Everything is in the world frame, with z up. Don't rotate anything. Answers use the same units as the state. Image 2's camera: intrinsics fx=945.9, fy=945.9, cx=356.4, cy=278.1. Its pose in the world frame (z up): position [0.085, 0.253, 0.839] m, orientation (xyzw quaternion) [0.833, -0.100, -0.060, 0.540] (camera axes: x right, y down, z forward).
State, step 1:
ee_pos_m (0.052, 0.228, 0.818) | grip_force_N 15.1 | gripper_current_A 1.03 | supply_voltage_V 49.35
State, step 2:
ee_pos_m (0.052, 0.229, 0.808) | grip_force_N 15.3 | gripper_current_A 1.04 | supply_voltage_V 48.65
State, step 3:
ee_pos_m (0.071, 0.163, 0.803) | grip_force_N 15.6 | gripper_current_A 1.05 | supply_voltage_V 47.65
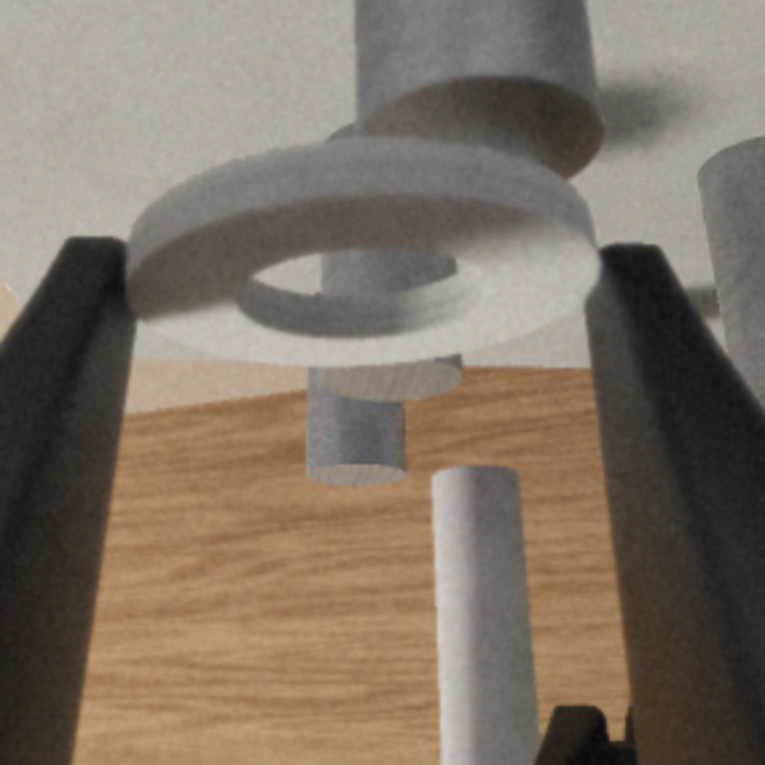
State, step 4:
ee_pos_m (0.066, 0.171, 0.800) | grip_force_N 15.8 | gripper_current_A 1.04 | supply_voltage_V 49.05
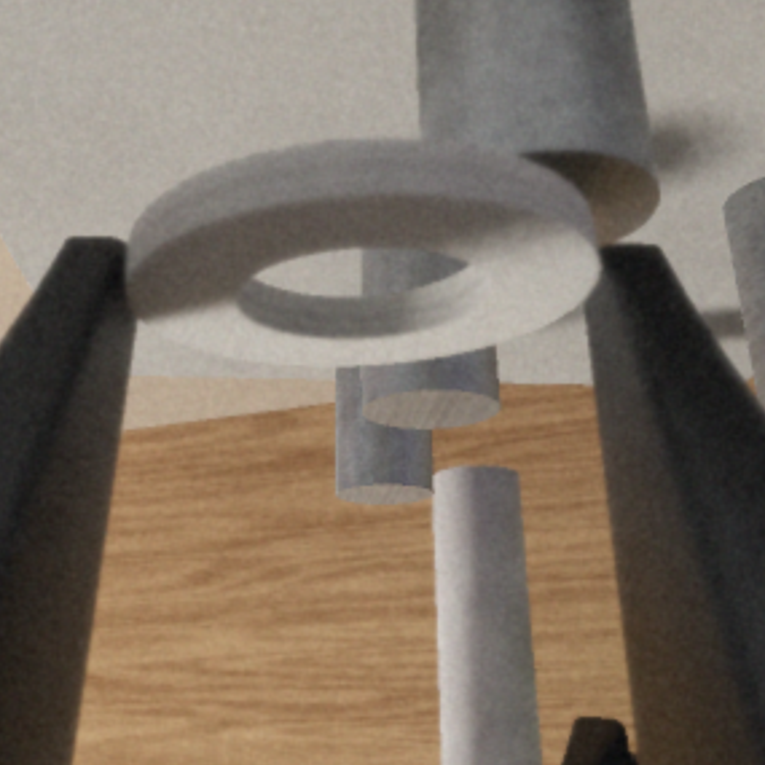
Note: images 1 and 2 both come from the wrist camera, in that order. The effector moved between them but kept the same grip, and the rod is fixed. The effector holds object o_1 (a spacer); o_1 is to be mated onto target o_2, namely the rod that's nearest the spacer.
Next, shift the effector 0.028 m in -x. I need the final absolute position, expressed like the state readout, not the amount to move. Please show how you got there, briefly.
Now at (0.066, 0.171, 0.800)
Move by (-0.028, 0.000, 0.000)
x: 0.066 - 0.028 = 0.038
y: 0.171 + 0.000 = 0.171
z: 0.800 + 0.000 = 0.800
=> (0.038, 0.171, 0.800)

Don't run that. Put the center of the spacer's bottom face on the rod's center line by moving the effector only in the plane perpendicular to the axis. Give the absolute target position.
(0.083, 0.168, 0.800)

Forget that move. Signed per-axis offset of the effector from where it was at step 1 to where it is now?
(0.014, -0.057, -0.018)
